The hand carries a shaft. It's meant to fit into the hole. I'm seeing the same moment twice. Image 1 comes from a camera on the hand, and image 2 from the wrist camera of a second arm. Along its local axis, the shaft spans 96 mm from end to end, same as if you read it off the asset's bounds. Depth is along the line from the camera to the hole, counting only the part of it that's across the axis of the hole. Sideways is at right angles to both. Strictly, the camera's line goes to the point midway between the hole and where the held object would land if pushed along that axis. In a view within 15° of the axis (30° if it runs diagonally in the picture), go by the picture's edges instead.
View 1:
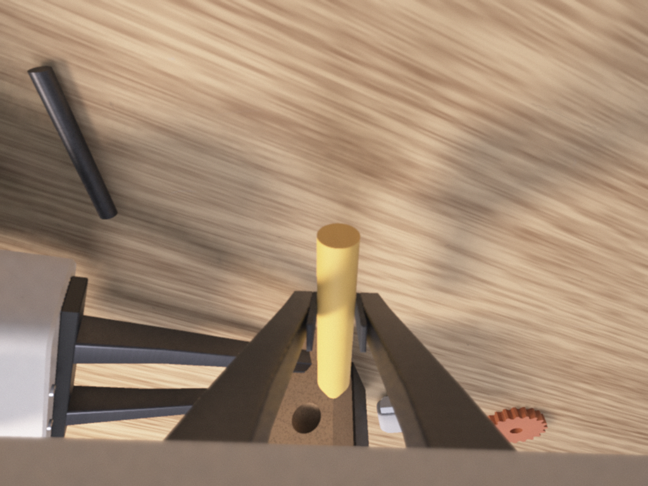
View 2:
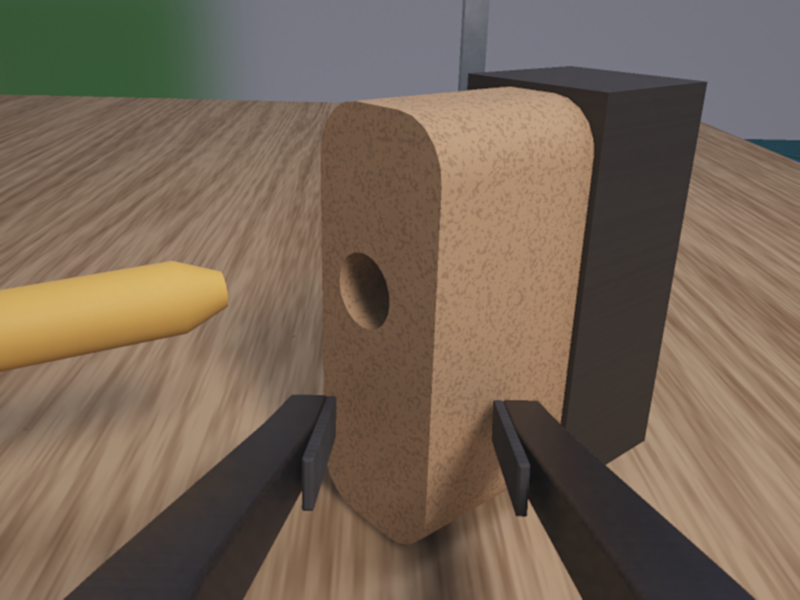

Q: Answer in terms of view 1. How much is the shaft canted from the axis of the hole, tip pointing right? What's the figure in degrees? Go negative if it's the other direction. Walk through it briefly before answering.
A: Tip at (333, 391)
50 mm back along its center line: (335, 323)
If it were straight, that would be at (300, 331)
The difference has a component of 33.6 px right
At about 2.39 px/mm, that's 33.6 / 2.39 = 14.1 mm
Its back end leans asin(14.1 / 50) = 16° that way, so its tip points left
Answer: -16
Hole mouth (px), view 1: (306, 417)
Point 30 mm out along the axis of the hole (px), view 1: (287, 390)
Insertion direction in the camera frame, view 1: [0.28, 0.73, 0.62]
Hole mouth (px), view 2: (363, 291)
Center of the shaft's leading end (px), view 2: (223, 289)
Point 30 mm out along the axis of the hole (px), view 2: (238, 327)
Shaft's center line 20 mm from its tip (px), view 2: (125, 307)
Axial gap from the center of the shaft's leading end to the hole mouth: 21.2 mm
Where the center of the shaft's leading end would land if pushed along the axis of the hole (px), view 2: (306, 268)
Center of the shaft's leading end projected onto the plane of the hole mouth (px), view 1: (344, 411)
